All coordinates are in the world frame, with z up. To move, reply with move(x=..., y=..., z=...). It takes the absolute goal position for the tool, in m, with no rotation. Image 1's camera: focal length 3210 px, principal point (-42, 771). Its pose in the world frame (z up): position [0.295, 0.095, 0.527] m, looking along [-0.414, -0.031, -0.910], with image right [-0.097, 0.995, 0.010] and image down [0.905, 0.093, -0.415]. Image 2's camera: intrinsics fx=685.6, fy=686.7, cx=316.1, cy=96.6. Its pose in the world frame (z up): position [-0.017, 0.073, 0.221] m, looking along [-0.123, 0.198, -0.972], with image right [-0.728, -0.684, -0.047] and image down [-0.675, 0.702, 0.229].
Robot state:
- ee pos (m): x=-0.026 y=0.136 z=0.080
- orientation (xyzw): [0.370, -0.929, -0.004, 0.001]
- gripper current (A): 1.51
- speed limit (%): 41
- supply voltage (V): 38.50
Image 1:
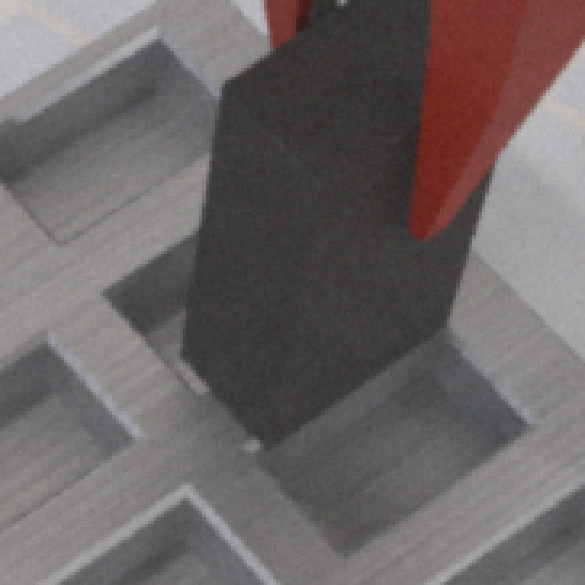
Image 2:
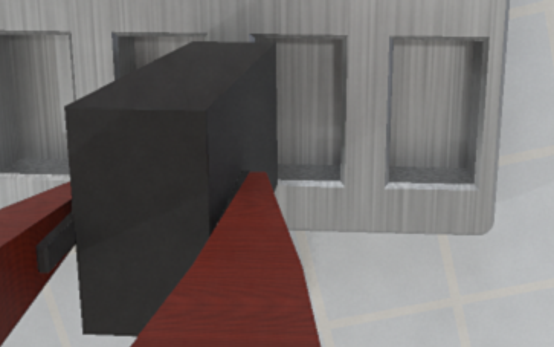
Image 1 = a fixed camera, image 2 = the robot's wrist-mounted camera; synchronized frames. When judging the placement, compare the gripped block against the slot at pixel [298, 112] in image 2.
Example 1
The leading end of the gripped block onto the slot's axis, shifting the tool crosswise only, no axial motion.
move(x=-0.040, y=0.123, z=0.080)

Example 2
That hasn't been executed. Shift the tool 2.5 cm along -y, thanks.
move(x=-0.026, y=0.111, z=0.080)
